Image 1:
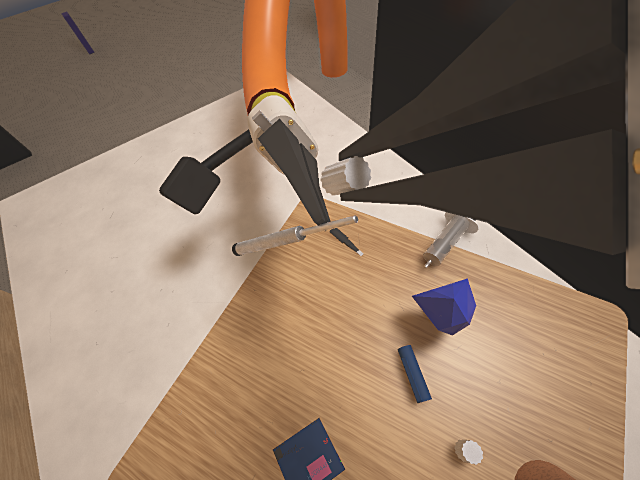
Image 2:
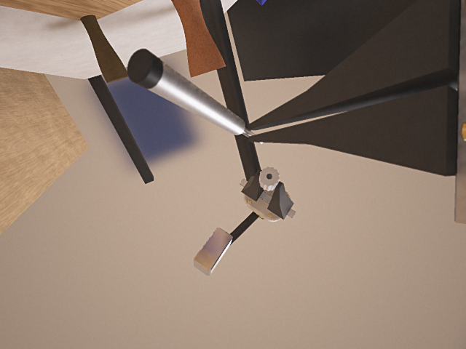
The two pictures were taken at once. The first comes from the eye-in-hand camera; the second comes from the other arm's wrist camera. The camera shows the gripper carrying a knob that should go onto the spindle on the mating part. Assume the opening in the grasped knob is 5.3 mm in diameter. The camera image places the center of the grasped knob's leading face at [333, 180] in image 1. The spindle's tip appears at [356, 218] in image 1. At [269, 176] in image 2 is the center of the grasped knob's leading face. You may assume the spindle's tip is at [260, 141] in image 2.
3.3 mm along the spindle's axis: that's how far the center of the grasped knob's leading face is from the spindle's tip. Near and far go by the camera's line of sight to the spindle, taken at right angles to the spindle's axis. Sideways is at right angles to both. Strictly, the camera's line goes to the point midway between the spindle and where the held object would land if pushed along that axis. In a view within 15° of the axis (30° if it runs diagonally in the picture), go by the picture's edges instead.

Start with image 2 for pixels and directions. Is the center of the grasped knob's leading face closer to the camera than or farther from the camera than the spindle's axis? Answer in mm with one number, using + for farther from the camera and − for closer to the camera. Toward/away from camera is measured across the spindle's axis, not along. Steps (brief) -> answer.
Image 2: leading end at [269, 176], spindle at [260, 141]
Image 1: leading end at [333, 180], spindle at [356, 218]
Let g be the gap along the axis, d the offset away from image 2's camera, and s the offset downward in image 2
s ≈ 25.4 mm
In image 2 it looks 22.8 mm out along the axis: 0.37 g - 0.91 d + 0.16 s = 22.8
In image 1 it looks -7.5 mm out along the axis: 0.85 g - 0.13 d - 0.51 s = -7.5
Solving: g = 3.5 mm, d = -19.2 mm
Final answer: -19.2
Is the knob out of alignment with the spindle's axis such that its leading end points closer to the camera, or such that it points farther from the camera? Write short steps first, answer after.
Leading end at [269, 176]
20 mm back along its center line: [268, 181]
If it were straight, that would be at [275, 177]
The difference has a component of 4.0 px farther from the camera
At about 1.02 px/mm, that's 4.0 / 1.02 = 3.9 mm
Its rear end leans asin(3.9 / 20) = 11° that way, so its leading end points closer to the camera
Final answer: Closer
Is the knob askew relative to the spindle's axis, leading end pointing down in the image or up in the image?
Up
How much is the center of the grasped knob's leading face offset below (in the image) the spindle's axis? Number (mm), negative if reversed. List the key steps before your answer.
Leading end at [269, 176], spindle at [260, 141]
Gap along the axis ≈ 3.3 mm
Pushed straight on, it lands at [268, 176]
Its miss has a component of 29.3 px down in the image
Scale that way ≈ 1.15 px/mm
Offset = 29.3 / 1.15 = 25.5 mm
Final answer: 25.5
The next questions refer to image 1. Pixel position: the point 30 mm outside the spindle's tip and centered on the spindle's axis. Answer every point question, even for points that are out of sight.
[399, 207]
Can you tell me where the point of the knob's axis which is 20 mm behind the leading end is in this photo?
[355, 174]
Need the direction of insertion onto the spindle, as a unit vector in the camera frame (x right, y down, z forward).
[-0.75, 0.17, 0.63]
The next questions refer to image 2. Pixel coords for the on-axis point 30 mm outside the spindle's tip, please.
[270, 147]
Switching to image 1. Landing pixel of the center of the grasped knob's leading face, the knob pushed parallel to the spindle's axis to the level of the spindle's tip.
[329, 181]
